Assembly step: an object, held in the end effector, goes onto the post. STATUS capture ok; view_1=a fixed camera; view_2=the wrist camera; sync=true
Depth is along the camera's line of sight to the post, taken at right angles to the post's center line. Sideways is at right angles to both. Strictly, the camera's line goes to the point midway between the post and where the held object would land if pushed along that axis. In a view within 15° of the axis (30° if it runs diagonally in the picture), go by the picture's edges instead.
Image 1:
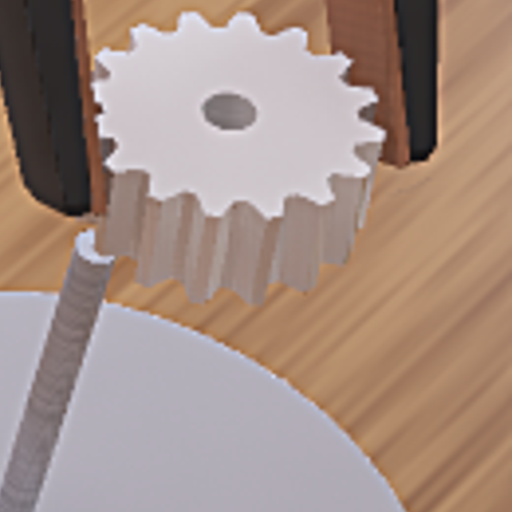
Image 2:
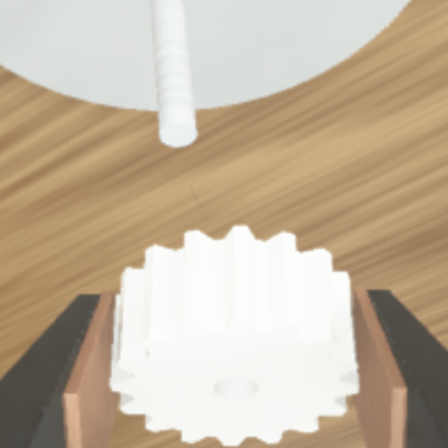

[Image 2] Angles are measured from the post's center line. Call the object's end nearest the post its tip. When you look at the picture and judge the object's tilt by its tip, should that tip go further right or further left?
The tip should go further left.

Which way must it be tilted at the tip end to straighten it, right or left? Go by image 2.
left

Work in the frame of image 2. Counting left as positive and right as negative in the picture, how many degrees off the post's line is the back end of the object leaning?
5°

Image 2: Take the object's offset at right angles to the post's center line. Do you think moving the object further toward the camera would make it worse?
No

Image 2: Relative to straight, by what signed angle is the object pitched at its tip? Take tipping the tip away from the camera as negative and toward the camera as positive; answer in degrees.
-4°

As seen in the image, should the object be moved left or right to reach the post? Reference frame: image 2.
Left
